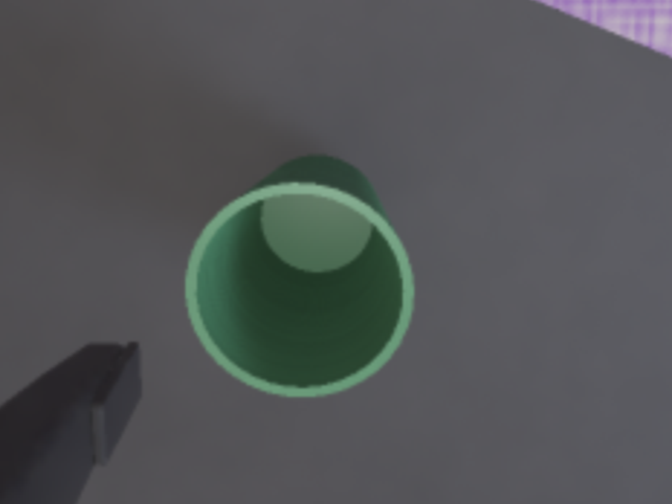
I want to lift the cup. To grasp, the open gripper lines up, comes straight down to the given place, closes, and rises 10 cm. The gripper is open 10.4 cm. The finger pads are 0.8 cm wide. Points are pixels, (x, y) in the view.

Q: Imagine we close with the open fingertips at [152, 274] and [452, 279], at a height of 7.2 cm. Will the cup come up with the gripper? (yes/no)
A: yes
